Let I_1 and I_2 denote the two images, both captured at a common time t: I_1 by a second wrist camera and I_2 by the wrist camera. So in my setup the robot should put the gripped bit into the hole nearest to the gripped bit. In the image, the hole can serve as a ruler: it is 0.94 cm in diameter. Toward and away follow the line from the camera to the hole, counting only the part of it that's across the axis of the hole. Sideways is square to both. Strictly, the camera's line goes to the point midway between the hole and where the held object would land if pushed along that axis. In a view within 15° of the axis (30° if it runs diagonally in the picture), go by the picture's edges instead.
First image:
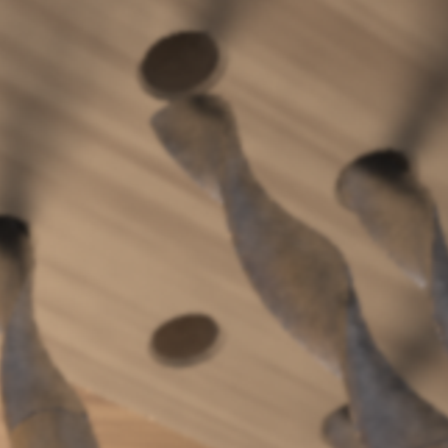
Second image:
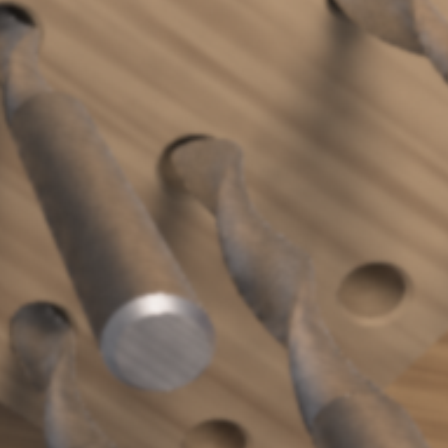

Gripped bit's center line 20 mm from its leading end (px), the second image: (256, 244)
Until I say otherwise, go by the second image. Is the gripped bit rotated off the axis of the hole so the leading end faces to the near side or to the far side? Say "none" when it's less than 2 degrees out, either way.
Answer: none
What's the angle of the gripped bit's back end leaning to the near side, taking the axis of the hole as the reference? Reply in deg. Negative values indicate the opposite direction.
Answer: -0.8
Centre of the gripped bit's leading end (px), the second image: (204, 152)
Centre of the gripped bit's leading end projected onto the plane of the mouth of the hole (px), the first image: (177, 94)
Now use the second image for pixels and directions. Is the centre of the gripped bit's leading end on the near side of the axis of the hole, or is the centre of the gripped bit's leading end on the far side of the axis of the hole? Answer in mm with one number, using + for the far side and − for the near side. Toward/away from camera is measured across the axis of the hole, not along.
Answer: -3
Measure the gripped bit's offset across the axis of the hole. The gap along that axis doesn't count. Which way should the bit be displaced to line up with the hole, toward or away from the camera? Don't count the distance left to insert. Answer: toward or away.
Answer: away
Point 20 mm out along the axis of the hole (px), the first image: (253, 193)
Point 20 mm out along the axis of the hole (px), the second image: (254, 252)
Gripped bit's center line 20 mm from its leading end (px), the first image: (272, 235)
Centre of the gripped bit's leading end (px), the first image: (186, 111)
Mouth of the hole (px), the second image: (193, 168)
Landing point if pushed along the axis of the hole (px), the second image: (196, 141)
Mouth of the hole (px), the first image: (182, 66)
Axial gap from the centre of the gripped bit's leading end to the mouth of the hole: 3 mm
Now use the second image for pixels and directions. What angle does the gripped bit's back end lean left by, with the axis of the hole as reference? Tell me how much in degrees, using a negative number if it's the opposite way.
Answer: 5.1
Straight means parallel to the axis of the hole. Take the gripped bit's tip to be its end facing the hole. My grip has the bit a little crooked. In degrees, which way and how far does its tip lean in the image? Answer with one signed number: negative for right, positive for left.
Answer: -5.1°
